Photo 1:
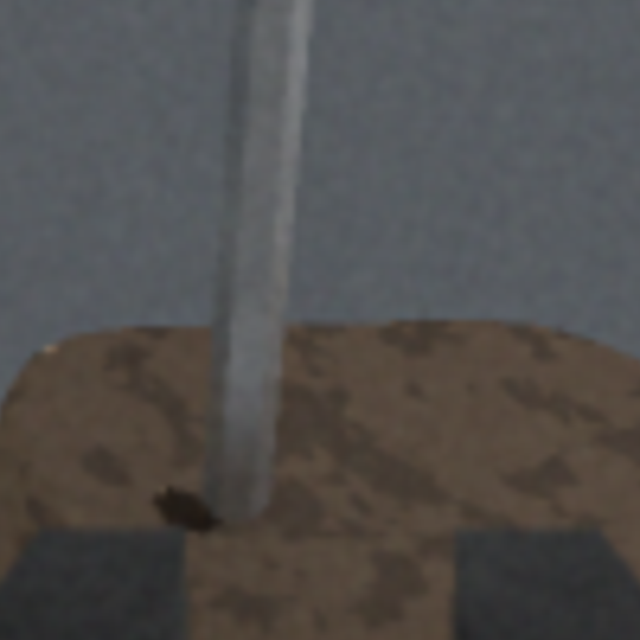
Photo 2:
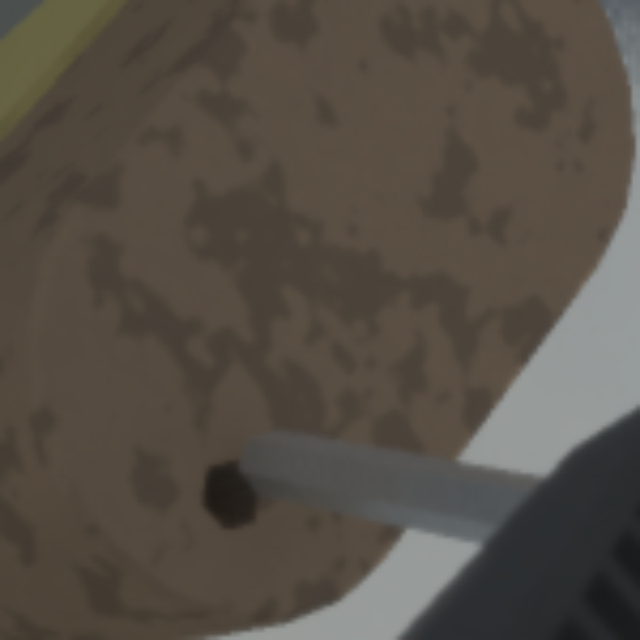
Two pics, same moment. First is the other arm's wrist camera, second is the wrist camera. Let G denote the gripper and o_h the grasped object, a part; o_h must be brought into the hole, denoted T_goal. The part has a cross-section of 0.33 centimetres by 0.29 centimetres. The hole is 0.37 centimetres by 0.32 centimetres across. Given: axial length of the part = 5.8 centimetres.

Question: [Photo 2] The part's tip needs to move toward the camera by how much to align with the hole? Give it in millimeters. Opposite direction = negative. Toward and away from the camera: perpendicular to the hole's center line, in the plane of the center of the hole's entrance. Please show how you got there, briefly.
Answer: Photo 2: leading end at (267, 462), hole at (231, 495)
Photo 1: leading end at (234, 502), hole at (186, 510)
Let g be the gap along the axis, d the offset away from photo 2's camera, and s the offset downward in photo 2
s ≈ -1.1 mm
In photo 2 it looks 2.1 mm out along the axis: 0.6 g + 0.8 d = 2.1
In photo 1 it looks 1.2 mm out along the axis: 0.84 g + 0.09 d - 0.53 s = 1.2
Solving: g = 0.5 mm, d = 2.3 mm
Final answer: 2.3

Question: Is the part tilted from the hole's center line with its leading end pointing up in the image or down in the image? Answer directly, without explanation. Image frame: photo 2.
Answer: Up

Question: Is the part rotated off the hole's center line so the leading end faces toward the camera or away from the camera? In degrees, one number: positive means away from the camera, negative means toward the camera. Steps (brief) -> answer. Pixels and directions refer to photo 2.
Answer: Leading end at (267, 462)
20 mm back along its center line: (450, 498)
If it were straight, that would be at (534, 395)
The difference has a component of 91.0 px toward the camera
At about 17.13 px/mm, that's 91.0 / 17.13 = 5.3 mm
Its back end leans asin(5.3 / 20) = 15° that way, so its leading end points away from the camera
Final answer: 15
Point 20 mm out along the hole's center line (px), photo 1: (329, 169)
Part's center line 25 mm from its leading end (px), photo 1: (266, 94)
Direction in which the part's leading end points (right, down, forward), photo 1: [-0.07, 0.75, 0.66]
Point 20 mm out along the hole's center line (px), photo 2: (496, 431)
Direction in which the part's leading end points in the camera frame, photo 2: [-0.51, -0.11, 0.86]
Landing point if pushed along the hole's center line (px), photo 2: (261, 463)
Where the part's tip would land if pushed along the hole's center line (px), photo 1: (231, 511)
